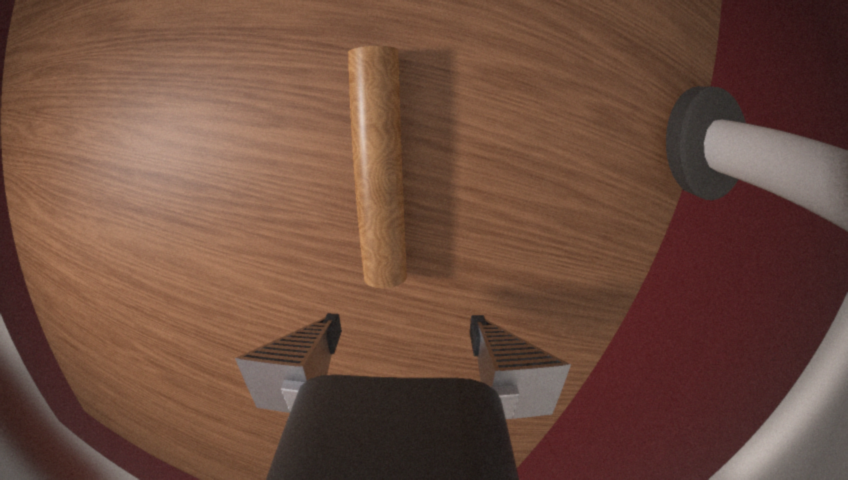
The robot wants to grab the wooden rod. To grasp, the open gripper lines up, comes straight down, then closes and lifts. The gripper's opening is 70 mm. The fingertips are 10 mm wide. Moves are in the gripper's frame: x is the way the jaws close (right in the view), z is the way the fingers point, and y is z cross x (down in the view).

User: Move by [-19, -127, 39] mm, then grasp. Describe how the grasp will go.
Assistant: It slips out of the fingers as they lift.
